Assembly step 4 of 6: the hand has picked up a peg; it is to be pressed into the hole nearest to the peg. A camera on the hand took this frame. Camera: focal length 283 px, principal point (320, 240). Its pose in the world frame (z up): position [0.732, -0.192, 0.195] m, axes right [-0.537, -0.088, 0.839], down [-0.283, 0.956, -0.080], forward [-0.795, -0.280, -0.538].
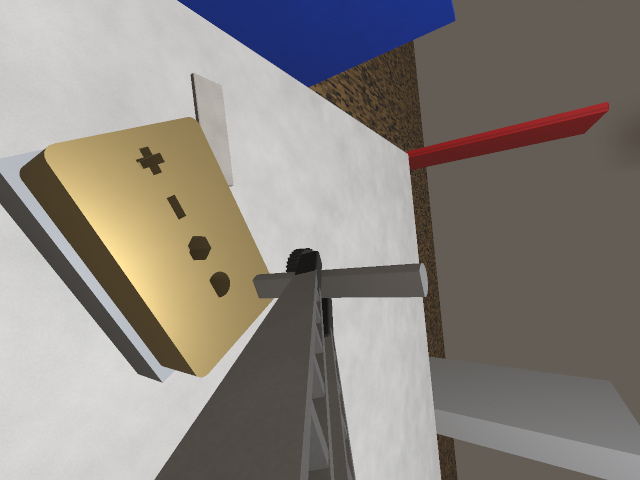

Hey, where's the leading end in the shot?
(260, 286)

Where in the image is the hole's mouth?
(219, 284)

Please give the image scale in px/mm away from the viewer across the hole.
1.5

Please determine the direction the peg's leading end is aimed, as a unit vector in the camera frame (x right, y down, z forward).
[-0.84, 0.11, 0.53]

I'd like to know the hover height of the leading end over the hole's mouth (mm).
25.3

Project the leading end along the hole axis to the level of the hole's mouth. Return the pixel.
(228, 285)

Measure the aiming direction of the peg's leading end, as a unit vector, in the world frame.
[0.00, 0.03, -1.00]

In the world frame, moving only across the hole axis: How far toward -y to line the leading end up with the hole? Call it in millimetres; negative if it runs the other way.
-0.1

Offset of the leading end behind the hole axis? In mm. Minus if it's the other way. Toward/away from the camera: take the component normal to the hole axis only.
+5.7

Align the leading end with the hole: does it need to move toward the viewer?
yes

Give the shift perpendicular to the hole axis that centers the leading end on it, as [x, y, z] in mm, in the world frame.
[5.8, 0.1, 0.0]

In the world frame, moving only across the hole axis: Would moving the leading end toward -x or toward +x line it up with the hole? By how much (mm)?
5.8 mm +x

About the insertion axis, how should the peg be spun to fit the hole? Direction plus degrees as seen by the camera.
CCW 9°

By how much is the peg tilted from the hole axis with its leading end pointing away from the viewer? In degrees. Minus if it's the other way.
0

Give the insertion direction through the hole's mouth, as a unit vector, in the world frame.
[0.00, 0.00, -1.00]

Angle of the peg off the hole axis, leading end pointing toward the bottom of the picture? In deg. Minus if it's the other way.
+2

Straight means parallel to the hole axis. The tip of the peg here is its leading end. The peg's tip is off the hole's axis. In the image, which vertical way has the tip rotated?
Down
